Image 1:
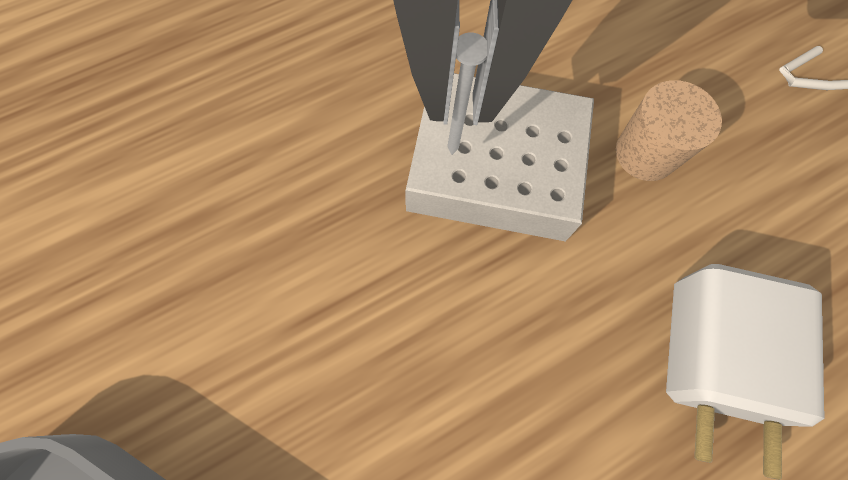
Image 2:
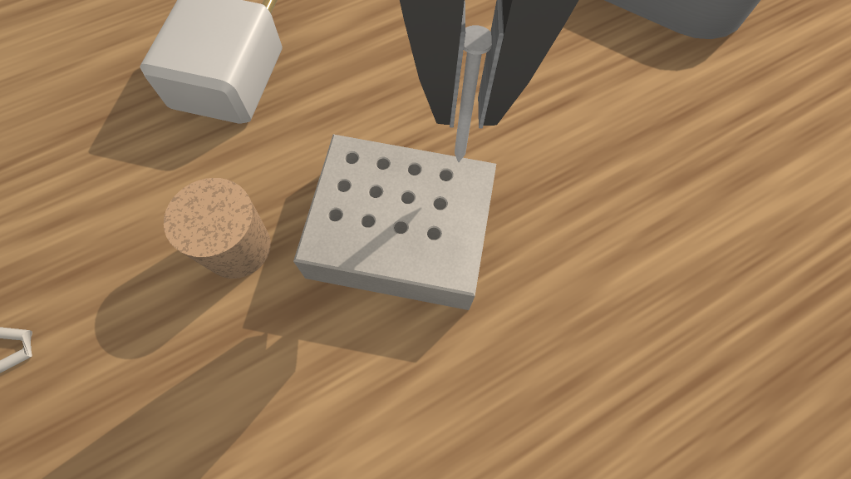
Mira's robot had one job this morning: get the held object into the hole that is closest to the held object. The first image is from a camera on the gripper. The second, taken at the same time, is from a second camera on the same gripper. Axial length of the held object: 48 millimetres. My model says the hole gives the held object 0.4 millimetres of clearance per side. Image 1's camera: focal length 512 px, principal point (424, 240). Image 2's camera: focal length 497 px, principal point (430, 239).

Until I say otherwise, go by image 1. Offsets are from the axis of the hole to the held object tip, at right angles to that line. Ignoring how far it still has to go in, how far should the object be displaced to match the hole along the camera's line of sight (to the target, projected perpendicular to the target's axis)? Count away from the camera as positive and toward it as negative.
-1 mm
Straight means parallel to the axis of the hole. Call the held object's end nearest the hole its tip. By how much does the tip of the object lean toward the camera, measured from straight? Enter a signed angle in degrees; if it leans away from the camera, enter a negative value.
-2°
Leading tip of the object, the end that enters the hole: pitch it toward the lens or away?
Toward the lens
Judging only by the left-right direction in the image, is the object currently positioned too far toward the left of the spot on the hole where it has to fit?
Yes
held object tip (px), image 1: (451, 154)
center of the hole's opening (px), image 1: (459, 175)
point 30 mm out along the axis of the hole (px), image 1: (470, 124)
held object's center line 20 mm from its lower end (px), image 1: (458, 119)
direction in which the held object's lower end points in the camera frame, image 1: [-0.03, 0.29, 0.96]
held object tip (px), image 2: (458, 161)
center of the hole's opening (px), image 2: (445, 174)
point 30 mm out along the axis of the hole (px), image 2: (452, 119)
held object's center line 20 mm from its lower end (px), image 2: (464, 120)
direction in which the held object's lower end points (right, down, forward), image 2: [-0.03, 0.40, 0.92]
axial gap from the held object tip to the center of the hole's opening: 11 mm
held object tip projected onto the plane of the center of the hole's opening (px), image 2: (455, 179)
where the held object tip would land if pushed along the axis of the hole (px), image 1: (449, 171)
